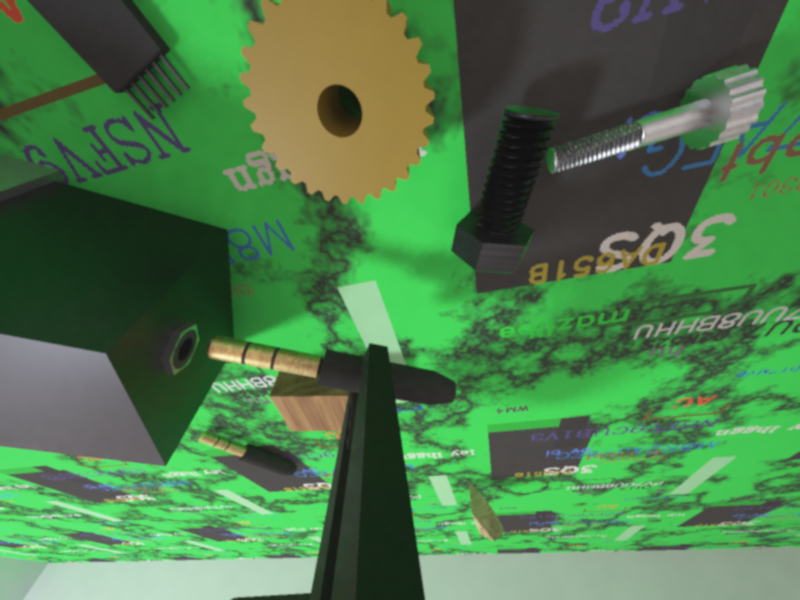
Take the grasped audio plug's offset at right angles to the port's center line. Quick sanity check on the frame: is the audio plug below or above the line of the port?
Above
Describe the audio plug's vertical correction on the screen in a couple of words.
Move it down
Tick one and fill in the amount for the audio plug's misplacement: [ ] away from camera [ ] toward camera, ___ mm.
Toward camera, 1 mm
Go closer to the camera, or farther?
Farther.
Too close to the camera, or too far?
Too close.
